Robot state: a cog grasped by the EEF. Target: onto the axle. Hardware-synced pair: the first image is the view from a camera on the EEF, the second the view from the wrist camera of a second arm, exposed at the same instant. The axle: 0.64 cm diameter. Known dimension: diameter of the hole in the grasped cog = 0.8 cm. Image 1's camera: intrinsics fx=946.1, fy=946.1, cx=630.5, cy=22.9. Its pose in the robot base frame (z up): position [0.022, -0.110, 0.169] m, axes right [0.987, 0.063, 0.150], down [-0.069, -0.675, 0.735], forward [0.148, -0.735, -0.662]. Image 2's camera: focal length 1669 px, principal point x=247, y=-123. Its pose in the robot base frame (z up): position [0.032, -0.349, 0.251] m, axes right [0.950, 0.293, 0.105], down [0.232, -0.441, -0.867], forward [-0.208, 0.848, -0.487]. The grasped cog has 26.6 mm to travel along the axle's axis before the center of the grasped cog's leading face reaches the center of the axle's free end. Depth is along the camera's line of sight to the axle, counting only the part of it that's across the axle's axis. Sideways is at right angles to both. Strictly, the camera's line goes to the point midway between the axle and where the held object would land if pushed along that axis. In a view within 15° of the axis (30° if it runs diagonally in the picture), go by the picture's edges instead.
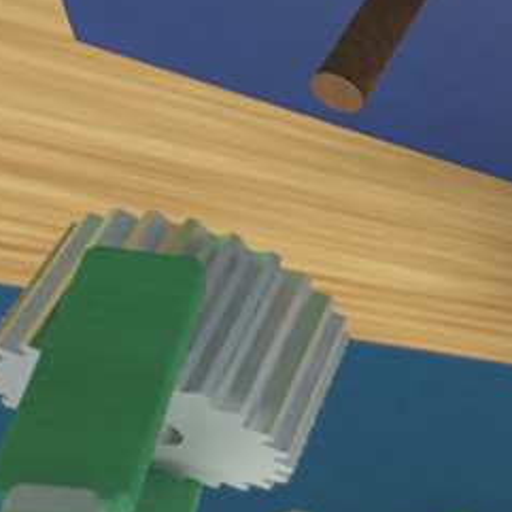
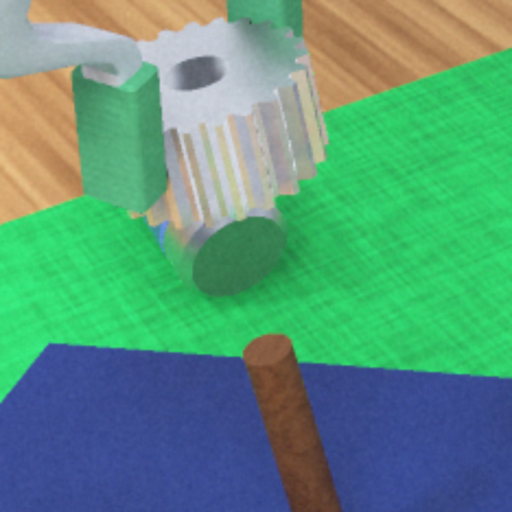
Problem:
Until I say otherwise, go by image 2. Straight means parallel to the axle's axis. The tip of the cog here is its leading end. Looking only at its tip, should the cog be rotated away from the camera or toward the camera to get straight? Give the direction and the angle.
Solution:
Toward the camera, 3°
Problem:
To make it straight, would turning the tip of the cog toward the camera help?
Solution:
Yes
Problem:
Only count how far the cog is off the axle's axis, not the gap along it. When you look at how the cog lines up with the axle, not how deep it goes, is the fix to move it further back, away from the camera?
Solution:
No
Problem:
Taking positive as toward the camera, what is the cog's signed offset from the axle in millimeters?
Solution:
-0.8 mm
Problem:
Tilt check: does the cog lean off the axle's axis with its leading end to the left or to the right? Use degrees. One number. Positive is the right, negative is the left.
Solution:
-2
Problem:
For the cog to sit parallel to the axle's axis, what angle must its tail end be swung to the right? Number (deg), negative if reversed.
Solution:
-2
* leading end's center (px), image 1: x=210, y=292
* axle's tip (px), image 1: x=336, y=93
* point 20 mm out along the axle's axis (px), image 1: x=244, y=238
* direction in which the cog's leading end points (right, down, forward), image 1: [0.18, -0.70, 0.69]
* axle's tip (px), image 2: x=267, y=349
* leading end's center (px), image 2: x=218, y=162
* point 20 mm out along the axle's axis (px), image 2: x=226, y=214
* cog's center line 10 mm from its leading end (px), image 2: x=200, y=90
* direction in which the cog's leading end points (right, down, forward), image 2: [0.21, 0.91, 0.37]
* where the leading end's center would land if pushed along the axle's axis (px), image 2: x=273, y=343
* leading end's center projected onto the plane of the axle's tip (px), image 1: x=339, y=87
